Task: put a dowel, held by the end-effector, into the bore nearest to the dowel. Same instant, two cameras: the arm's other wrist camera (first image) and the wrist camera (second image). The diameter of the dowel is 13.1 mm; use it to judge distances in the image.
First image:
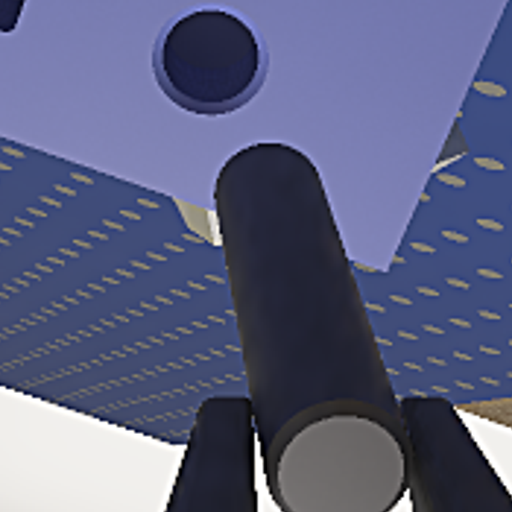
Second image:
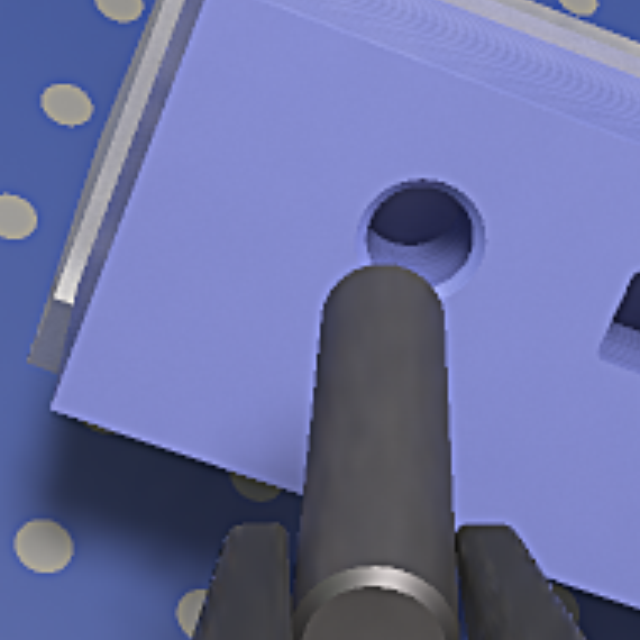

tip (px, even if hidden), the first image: (267, 190)
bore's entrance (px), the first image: (210, 59)
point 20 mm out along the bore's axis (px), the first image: (209, 103)
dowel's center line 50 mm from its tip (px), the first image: (315, 373)
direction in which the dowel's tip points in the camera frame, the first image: [-0.12, -0.37, 0.92]
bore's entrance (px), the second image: (420, 241)
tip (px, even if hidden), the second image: (383, 318)
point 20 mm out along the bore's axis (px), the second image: (433, 298)
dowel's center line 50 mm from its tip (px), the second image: (377, 533)
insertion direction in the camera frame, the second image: [-0.05, -0.37, 0.93]
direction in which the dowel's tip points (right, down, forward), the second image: [0.02, -0.37, 0.93]
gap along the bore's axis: 39.0 mm
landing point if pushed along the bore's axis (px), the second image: (364, 203)
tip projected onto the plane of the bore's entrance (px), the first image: (260, 94)
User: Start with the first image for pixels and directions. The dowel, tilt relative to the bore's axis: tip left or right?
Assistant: left
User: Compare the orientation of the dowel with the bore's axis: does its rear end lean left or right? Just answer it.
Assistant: right
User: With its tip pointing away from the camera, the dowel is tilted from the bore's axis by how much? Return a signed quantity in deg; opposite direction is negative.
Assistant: 0
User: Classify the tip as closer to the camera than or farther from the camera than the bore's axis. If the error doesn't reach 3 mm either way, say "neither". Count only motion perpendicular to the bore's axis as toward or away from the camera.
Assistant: farther
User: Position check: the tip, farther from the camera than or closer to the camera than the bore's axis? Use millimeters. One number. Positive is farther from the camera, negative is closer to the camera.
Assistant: +5.2
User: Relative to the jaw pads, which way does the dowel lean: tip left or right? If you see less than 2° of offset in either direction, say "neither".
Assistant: left
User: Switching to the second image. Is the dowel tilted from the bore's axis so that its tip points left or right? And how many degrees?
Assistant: right, 4°
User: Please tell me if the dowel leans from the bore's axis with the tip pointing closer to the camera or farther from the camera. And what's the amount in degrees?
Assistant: farther, 1°
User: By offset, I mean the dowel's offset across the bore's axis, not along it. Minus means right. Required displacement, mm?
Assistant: -5.9 mm
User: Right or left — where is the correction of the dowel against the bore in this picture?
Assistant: Right
